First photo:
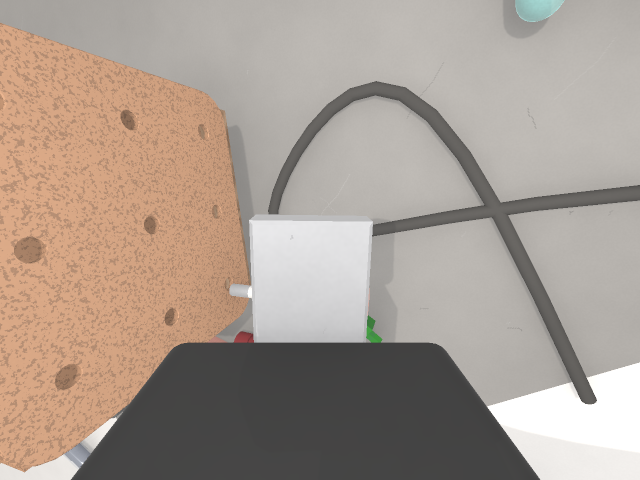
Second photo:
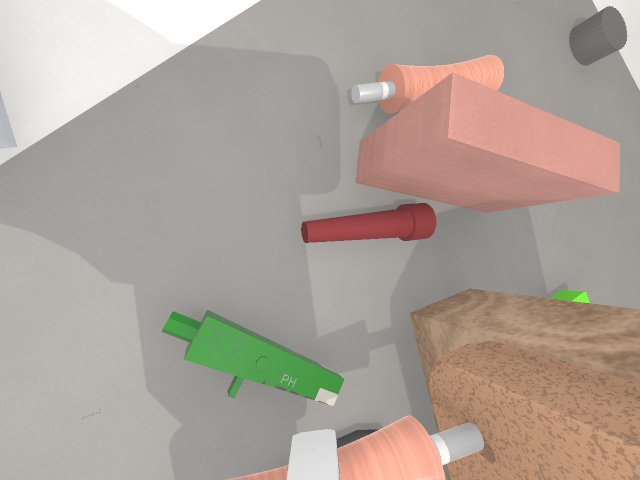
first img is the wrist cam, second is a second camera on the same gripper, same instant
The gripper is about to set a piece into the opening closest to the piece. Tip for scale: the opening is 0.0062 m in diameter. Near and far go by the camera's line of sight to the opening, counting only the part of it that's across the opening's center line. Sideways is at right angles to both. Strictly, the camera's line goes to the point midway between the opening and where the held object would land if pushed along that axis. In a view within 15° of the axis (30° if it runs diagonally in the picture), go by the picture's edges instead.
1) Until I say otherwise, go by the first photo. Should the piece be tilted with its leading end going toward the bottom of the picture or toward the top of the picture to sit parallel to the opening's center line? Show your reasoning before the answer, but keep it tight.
Leading end at (232, 289)
10 mm back along its center line: (251, 291)
If it were straight, that would be at (250, 290)
The difference has a component of 1.7 px toward the bottom of the picture
At about 2.15 px/mm, that's 1.7 / 2.15 = 0.8 mm
Its rear end leans asin(0.8 / 10) = 5° that way, so its leading end points toward the top of the picture
Answer: down
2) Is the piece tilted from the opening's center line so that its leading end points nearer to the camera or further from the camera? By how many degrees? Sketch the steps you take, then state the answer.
Leading end at (232, 289)
10 mm back along its center line: (251, 291)
If it were straight, that would be at (250, 290)
The difference has a component of 1.5 px further from the camera
At about 1.18 px/mm, that's 1.5 / 1.18 = 1.3 mm
Its rear end leans asin(1.3 / 10) = 7° that way, so its leading end points nearer to the camera
Answer: 7 degrees nearer
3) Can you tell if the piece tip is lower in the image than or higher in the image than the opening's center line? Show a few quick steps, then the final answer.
Leading end at (232, 289), opening at (229, 284)
Gap along the axis ≈ 0.8 mm
Pushed straight in, it lands at (230, 289)
Its miss has a component of 5.4 px toward the bottom of the picture
Scale that way ≈ 2.11 px/mm
Offset = 5.4 / 2.11 = 2.6 mm
Answer: lower
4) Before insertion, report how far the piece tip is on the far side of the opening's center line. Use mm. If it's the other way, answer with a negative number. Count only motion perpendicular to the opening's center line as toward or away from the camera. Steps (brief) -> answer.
The first photo: leading end at (232, 289), opening at (229, 284)
The second photo: leading end at (474, 435), opening at (482, 447)
Let g be the gap along the axis, d the offset away from the first photo's camera, and s the offset downward in the first photo
s ≈ 2.6 mm
In the first photo it looks 1.7 mm out along the axis: 0.8 g + 0.6 d - 0.01 s = 1.7
In the second photo it looks -2.6 mm across the axis (down is positive): -0.94 d - 0.35 s = -2.6
Solving: g = 0.8 mm, d = 1.8 mm
Answer: +1.8
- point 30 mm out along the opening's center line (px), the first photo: (285, 285)
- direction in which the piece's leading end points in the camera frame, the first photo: [-0.97, -0.07, 0.24]
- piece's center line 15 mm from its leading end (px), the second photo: (421, 455)
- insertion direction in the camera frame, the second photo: [0.90, -0.24, 0.35]
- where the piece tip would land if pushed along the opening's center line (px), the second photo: (477, 434)
